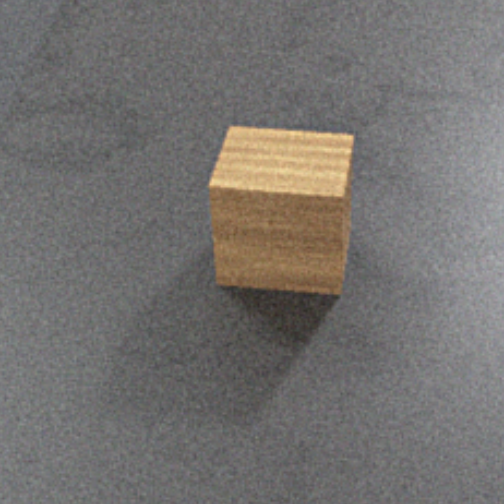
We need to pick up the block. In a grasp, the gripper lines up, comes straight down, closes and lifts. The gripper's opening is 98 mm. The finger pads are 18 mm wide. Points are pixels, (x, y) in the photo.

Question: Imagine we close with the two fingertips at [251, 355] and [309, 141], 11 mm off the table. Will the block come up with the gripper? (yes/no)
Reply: yes
